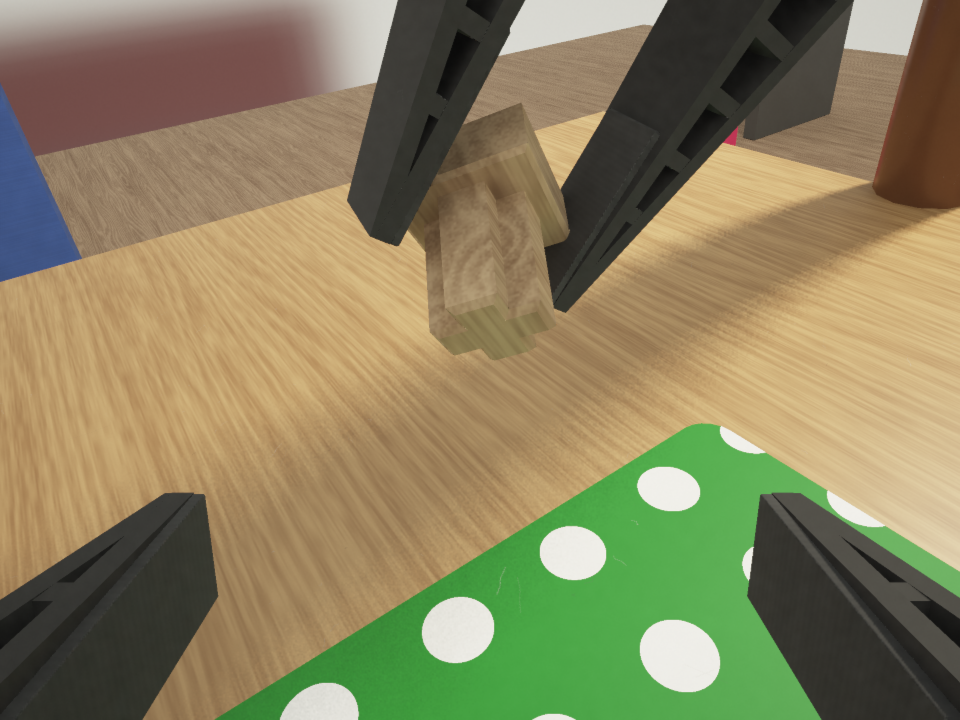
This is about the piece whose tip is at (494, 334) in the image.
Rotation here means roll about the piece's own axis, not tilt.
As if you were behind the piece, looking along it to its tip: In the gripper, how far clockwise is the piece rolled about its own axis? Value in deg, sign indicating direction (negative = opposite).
-29

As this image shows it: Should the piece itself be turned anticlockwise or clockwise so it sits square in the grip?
anticlockwise

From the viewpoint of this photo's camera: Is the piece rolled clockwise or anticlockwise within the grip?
clockwise
